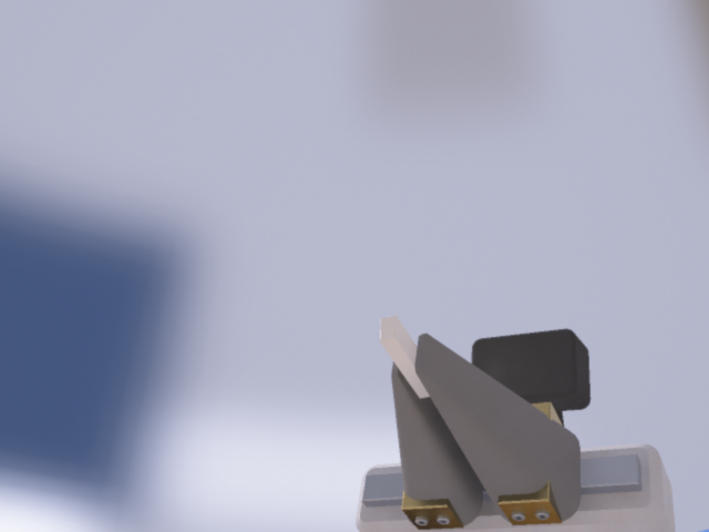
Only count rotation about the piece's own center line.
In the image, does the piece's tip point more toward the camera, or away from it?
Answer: Toward

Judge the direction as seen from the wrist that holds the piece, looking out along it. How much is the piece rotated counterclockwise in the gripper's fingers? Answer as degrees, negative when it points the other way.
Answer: -5
